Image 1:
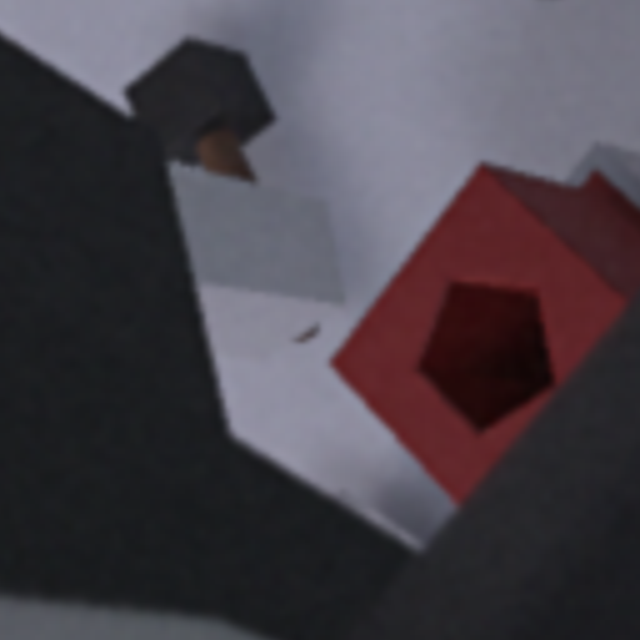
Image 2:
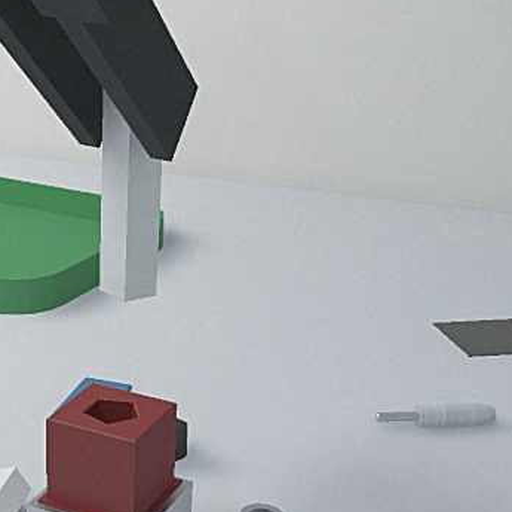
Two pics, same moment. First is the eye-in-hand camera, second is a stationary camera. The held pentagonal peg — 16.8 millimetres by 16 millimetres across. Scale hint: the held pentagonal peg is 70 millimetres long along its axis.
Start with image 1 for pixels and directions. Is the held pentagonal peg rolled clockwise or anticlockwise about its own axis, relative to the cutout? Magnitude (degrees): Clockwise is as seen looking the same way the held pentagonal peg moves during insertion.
0°
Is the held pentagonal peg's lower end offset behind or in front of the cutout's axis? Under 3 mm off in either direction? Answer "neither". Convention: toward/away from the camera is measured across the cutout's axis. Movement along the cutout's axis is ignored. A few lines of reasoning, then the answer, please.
Image 1: tip at (274, 270), cutout at (485, 349)
Image 2: tip at (129, 289), cutout at (112, 410)
Let g be the gap along the axis, d the offset away from image 1's camera, and s the offset downward in image 1
s ≈ -4.7 mm
In image 1 it looks 20.9 mm out along the axis: 0.5 g + 0.87 d + 0.02 s = 20.9
In image 2 it looks 35.6 mm out along the axis: 0.89 g + 0.45 d - 0.05 s = 35.6
Solving: g = 38.8 mm, d = 1.8 mm
Answer: neither
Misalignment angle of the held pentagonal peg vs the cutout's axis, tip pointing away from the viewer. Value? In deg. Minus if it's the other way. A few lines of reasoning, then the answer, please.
If it were straight, the held pentagonal peg would be seen about 35° from end-on
It's seen about 30° from end-on
Its back end leans 35 - 30 = 5° toward the viewer, so its tip points away from the viewer
Answer: 5
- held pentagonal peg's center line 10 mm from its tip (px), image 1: (222, 261)
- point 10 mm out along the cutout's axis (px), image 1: (438, 343)
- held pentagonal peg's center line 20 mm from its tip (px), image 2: (131, 227)
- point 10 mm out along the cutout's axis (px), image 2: (112, 380)
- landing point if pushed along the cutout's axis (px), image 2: (126, 406)
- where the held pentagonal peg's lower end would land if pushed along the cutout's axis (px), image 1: (473, 304)
